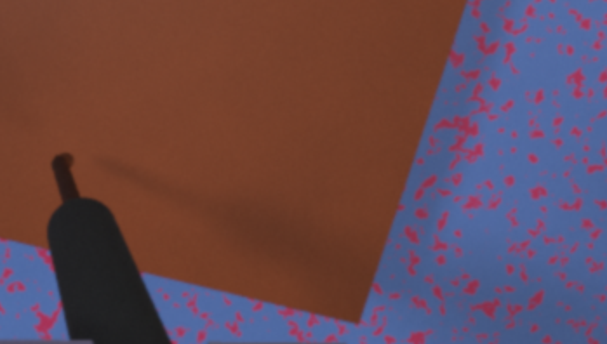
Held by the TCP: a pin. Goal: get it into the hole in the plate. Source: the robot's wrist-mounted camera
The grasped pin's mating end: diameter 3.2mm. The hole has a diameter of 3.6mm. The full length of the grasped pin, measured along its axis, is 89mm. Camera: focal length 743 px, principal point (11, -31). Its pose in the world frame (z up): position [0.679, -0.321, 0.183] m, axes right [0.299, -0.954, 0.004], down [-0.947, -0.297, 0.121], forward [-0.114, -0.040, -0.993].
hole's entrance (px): (65, 160)
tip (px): (56, 155)
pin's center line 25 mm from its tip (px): (73, 207)
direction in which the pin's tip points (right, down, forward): [-0.05, -0.08, 1.00]
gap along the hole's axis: 9 mm
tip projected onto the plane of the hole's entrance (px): (53, 138)
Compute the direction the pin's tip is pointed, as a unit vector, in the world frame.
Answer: [-0.05, 0.03, -1.00]
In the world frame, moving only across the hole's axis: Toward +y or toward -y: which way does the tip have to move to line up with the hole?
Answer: -y
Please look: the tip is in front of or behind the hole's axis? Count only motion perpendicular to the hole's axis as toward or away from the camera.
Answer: in front
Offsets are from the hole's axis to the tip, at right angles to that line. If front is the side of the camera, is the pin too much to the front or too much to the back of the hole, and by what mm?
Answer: Too much to the front, 5 mm.
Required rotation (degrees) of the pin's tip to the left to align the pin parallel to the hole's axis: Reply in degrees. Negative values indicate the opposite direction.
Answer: -2.9
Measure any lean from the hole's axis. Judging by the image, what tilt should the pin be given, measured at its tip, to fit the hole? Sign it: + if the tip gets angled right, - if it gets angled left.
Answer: 2.9°
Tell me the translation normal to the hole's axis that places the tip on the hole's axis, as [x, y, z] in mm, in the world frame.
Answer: [-3.8, -3.7, 0.0]
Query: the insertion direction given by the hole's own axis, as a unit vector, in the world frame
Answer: [0.00, 0.00, -1.00]
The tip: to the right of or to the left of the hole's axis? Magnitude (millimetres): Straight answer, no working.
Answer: 1 mm left
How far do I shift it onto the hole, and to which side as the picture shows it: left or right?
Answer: 1 mm to the right
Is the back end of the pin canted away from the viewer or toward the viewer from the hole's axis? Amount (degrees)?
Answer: 1.9 deg toward
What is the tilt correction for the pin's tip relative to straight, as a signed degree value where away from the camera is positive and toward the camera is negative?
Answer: -1.9°
